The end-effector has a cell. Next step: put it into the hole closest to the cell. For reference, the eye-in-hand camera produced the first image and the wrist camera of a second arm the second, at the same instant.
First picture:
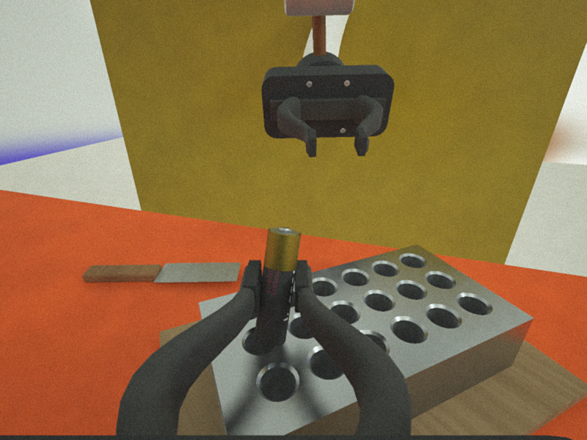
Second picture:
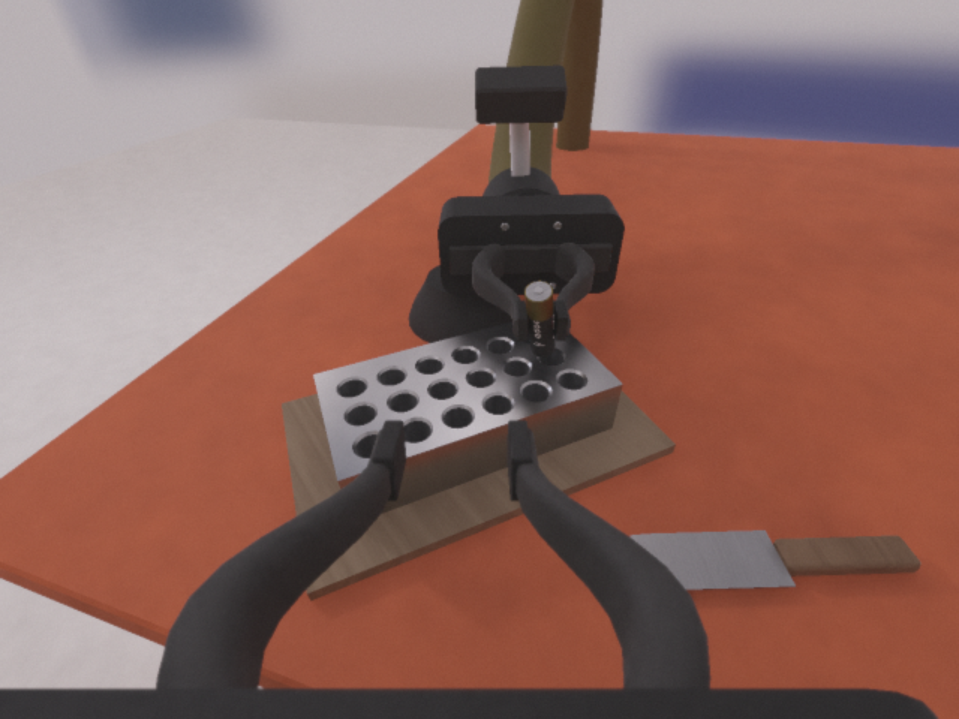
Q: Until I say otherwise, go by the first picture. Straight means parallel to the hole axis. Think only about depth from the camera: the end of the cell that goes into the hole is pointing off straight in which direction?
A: Toward the camera
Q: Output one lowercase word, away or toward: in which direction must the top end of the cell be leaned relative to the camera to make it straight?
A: toward
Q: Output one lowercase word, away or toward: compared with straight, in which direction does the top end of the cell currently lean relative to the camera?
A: away
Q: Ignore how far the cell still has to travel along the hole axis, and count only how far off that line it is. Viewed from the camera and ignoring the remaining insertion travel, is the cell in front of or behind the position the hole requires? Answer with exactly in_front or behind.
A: in_front
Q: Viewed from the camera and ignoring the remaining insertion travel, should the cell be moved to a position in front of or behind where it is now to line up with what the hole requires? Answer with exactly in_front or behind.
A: behind
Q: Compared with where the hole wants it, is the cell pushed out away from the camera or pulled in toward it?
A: Pulled in
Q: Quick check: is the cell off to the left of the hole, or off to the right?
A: It's off to the right.
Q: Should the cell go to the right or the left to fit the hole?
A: It should go to the left.
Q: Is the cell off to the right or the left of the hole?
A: It's off to the right.
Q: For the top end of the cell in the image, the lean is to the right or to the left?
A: right
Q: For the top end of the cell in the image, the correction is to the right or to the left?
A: left
